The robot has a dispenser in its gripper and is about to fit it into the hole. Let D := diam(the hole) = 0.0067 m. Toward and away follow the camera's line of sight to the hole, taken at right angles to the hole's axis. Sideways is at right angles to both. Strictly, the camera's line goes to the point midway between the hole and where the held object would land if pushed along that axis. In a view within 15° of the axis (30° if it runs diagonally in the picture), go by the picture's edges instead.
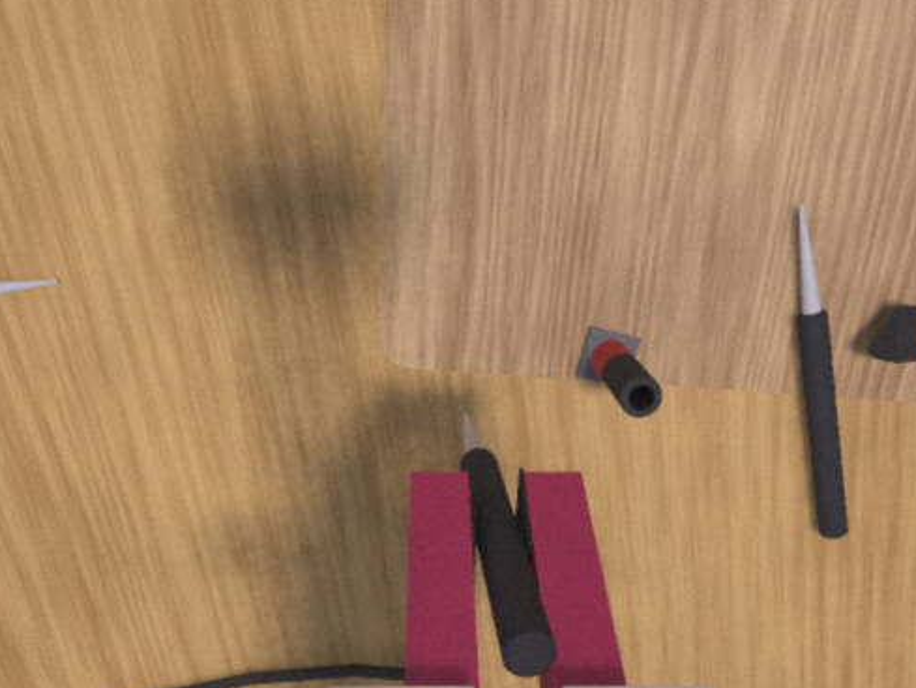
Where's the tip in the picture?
(464, 414)
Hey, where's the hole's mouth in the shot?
(641, 397)
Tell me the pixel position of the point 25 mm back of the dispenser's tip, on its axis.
(476, 456)
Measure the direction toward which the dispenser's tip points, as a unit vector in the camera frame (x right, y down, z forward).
[-0.06, -0.46, 0.89]
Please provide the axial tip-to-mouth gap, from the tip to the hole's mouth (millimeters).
7
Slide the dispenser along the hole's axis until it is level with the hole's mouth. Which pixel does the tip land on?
(463, 405)
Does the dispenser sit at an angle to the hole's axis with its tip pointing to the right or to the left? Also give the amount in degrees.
1 degree left
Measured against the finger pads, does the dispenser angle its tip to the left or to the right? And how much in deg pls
4 degrees left
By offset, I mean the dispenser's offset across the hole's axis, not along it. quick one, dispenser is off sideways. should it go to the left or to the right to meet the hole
to the right
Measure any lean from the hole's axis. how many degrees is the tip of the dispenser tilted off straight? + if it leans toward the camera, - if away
+4°
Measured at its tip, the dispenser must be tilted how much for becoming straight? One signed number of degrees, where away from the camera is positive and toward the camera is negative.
+4°
